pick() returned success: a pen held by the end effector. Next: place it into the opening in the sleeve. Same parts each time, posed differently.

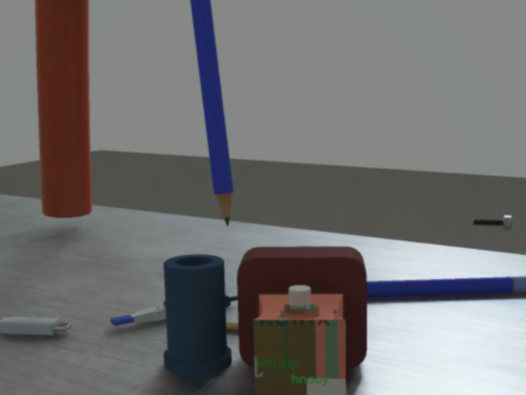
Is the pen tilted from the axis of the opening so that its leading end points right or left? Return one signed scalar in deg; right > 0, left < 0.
5
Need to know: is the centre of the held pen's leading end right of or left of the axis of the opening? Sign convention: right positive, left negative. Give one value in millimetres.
16.0
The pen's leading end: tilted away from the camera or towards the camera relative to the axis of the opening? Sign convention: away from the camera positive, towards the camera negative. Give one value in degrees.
-6
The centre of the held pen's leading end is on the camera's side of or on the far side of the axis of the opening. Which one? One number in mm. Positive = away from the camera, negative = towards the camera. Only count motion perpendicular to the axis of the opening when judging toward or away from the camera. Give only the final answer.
1.4
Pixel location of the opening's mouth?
[193, 261]
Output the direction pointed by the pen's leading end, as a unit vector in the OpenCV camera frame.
[0.12, 0.99, 0.08]

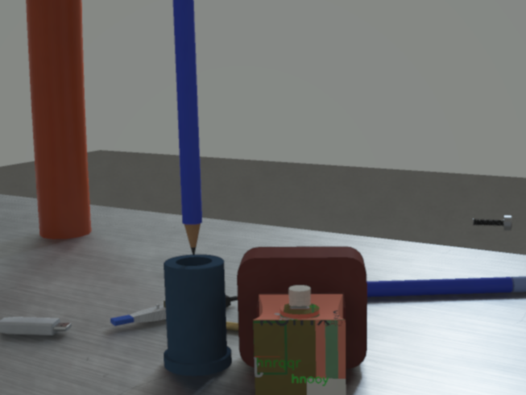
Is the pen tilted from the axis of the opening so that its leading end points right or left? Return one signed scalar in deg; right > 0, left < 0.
0
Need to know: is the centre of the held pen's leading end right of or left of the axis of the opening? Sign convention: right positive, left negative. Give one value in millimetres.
0.0
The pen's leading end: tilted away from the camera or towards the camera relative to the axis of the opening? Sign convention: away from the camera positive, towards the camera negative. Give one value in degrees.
0
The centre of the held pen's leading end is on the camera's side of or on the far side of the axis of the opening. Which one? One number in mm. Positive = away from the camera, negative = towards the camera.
0.0
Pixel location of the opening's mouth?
[193, 261]
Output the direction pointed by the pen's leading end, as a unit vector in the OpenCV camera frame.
[0.03, 0.98, 0.19]

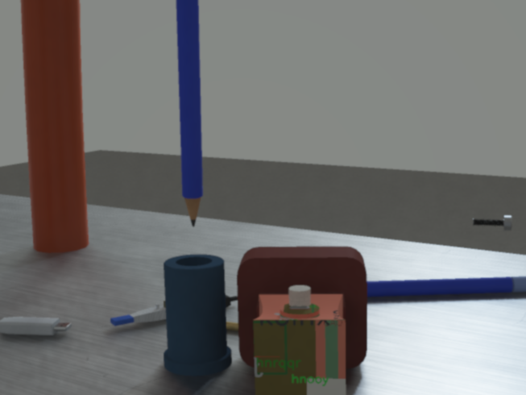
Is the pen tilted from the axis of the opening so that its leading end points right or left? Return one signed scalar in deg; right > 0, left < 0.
-1
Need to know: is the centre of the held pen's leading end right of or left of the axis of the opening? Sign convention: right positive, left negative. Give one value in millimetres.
0.4
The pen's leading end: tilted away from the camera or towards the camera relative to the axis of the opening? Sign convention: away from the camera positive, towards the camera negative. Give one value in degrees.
11
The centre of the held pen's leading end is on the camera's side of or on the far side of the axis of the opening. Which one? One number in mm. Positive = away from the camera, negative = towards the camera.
-6.0
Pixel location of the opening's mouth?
[193, 261]
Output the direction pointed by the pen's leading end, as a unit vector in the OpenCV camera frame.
[0.00, 0.93, 0.38]

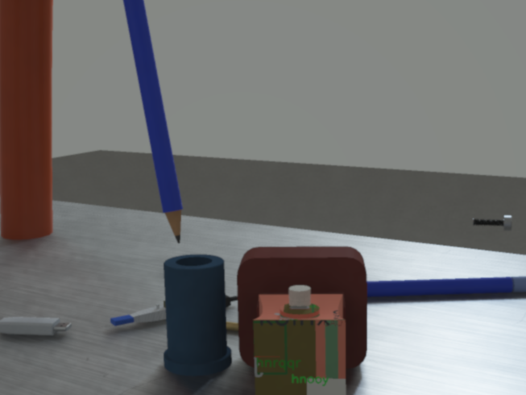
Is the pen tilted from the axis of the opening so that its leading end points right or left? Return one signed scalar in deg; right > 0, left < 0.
8
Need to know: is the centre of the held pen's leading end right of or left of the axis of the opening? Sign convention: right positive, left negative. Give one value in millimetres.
-6.4
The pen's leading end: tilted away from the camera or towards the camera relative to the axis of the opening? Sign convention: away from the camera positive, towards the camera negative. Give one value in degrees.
-8
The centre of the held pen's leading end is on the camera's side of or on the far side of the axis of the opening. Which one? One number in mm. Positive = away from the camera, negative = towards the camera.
-0.6
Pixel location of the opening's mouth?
[193, 261]
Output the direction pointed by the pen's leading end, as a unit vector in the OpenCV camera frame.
[0.18, 0.98, 0.05]
